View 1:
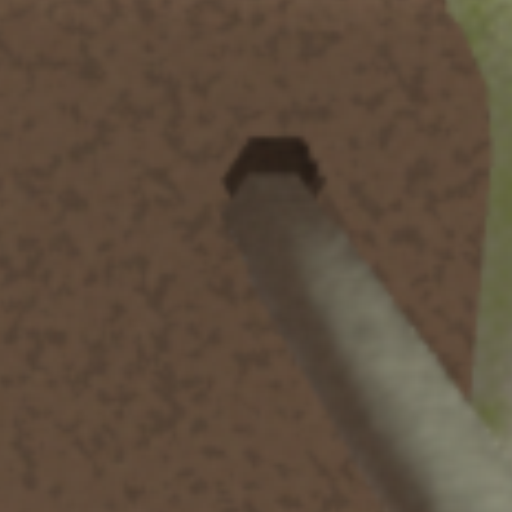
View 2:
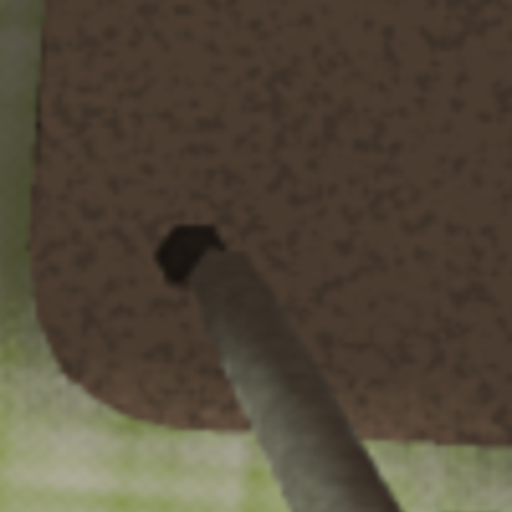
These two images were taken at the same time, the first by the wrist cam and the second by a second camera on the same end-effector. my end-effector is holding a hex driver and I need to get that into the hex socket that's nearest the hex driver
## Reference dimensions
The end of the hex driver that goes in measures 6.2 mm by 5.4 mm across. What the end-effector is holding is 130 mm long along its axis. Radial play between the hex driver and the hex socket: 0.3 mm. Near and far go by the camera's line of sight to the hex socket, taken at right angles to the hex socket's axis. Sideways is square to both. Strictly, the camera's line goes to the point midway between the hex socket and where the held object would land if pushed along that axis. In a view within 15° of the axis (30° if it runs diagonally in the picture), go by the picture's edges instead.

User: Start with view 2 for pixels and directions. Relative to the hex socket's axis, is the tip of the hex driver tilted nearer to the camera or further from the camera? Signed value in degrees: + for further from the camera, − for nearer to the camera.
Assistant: -1
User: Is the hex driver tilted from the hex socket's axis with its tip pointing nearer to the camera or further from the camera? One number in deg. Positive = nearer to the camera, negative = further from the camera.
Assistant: 1
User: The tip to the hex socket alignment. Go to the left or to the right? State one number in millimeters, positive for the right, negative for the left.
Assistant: -1.8
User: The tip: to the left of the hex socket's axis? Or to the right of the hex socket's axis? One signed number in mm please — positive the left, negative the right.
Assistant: -1.8
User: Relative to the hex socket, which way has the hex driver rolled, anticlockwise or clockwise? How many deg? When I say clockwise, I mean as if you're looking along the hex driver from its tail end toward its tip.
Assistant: 0°
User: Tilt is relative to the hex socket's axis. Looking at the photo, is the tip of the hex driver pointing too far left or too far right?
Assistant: It's pointing too far left.
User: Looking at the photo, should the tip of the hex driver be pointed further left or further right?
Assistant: It should be pointed further right.
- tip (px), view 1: (268, 214)
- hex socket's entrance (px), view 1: (273, 181)
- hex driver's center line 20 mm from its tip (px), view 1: (332, 312)
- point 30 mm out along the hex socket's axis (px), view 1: (391, 324)
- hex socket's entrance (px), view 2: (192, 256)
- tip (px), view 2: (222, 278)
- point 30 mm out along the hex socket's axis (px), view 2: (232, 367)
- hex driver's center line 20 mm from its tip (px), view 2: (262, 353)
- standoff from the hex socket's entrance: 7.2 mm
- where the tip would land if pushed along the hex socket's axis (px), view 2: (213, 255)
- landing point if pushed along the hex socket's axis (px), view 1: (245, 184)
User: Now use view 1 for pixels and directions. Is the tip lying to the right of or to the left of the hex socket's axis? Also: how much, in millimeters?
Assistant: 1.9 mm left
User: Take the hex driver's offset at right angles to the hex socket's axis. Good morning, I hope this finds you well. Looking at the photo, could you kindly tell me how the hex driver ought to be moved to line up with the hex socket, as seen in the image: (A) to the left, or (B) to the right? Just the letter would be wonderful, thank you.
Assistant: B
